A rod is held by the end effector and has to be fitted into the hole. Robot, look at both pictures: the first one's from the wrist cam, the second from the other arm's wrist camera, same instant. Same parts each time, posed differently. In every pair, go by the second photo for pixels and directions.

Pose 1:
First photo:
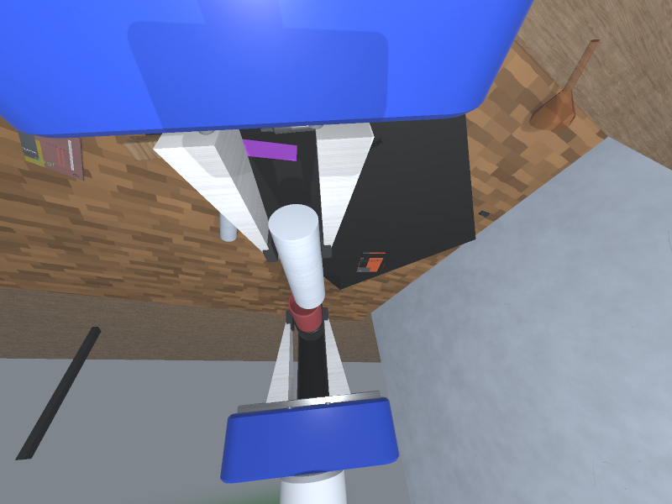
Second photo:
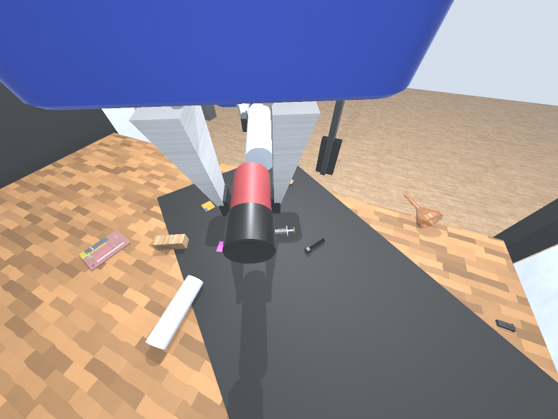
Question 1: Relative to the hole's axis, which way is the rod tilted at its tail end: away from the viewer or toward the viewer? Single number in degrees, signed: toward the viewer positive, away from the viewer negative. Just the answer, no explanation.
1

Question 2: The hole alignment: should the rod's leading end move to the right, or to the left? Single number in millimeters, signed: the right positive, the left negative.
-7

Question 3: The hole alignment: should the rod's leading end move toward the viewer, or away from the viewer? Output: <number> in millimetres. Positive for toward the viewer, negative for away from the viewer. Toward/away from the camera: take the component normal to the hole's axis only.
-4

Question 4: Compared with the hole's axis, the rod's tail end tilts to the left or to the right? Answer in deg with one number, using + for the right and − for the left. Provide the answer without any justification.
0

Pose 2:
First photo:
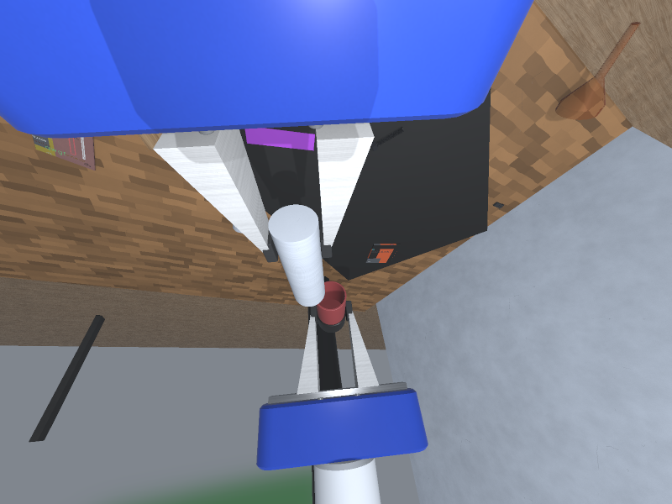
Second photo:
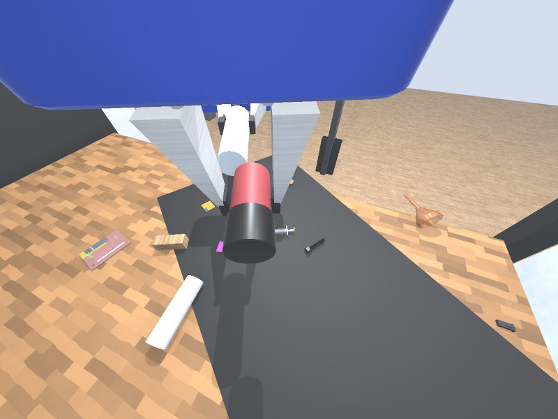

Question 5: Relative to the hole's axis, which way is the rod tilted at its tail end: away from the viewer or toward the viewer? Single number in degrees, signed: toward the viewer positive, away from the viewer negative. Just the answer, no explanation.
0

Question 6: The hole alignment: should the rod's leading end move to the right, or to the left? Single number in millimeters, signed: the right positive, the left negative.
20

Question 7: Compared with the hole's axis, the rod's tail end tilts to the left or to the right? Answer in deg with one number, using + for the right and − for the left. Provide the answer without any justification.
0

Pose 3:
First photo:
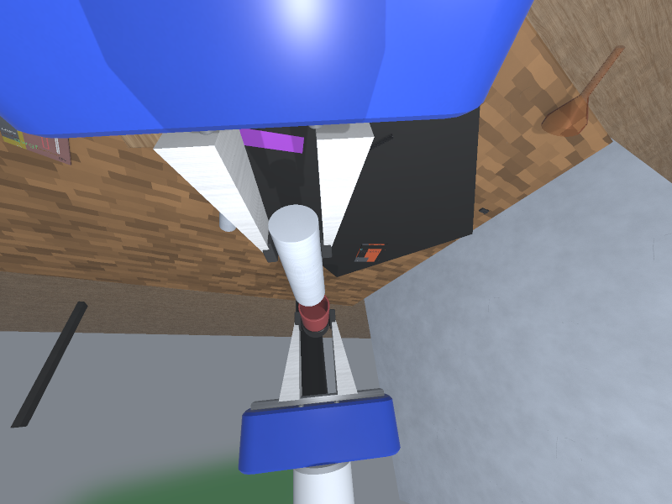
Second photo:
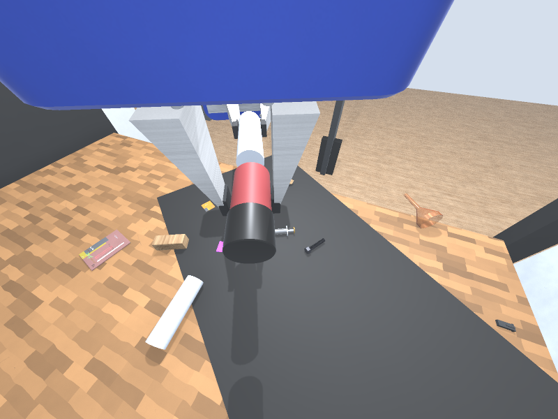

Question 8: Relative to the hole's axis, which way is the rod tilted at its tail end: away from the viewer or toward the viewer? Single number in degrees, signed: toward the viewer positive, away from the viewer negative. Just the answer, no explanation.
-3

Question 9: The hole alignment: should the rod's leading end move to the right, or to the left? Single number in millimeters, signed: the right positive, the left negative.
2

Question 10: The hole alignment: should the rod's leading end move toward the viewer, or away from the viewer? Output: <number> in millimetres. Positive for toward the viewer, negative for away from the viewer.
5

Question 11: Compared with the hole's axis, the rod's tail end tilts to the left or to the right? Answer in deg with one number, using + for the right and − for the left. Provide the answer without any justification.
-2

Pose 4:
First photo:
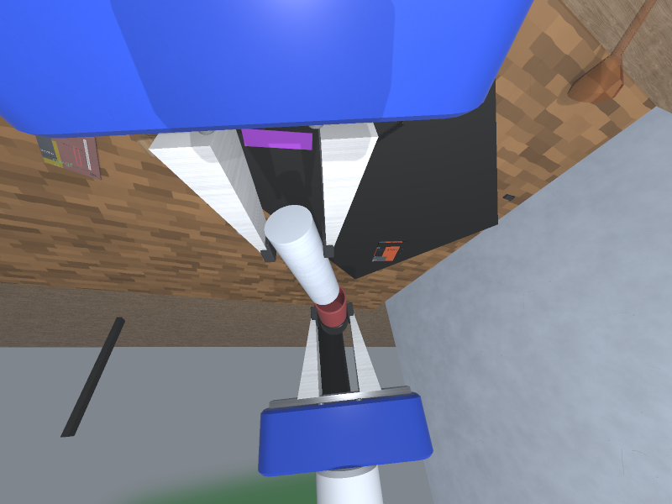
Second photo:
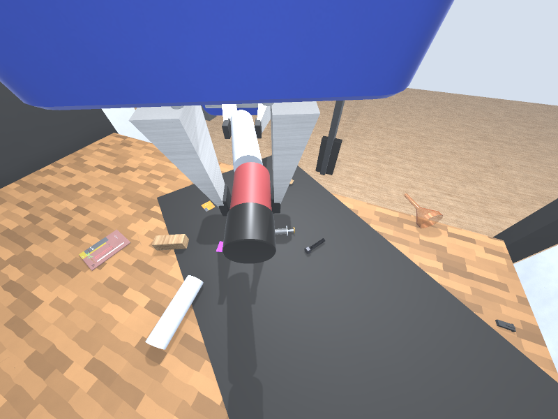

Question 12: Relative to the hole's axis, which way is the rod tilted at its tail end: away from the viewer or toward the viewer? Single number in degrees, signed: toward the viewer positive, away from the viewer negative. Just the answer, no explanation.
-1

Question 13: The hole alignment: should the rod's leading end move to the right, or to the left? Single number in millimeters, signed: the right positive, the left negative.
4

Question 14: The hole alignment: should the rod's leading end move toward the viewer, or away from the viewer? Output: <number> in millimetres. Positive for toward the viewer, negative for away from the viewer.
3

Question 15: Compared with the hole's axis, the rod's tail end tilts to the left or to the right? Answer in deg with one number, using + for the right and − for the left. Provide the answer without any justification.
-7
